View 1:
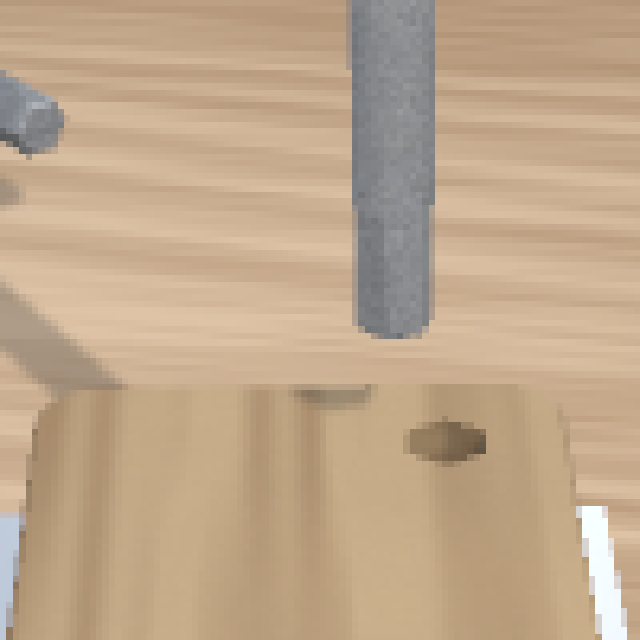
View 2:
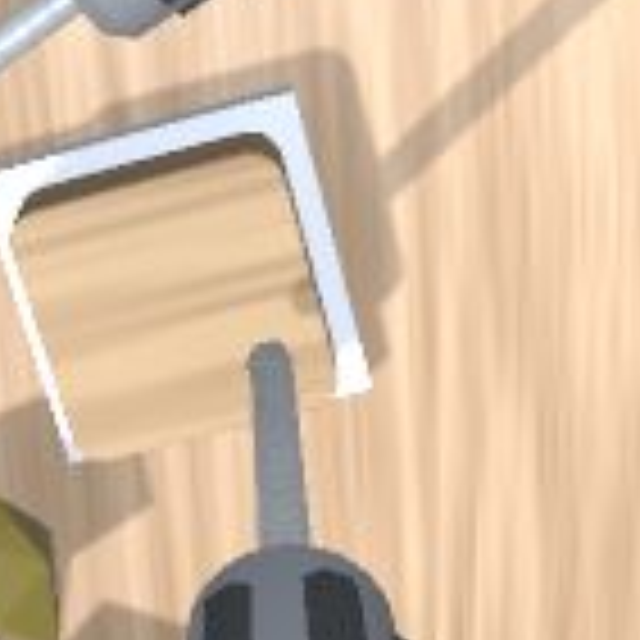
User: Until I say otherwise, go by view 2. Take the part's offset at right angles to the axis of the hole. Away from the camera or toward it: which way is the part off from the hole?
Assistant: toward

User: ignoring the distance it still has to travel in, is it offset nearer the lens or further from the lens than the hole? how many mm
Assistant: nearer the lens, 4 mm

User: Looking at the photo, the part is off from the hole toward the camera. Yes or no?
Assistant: Yes

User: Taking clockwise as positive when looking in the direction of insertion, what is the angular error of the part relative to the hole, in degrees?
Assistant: 12.7°

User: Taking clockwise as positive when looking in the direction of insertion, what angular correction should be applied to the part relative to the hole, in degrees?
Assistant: -12.7°
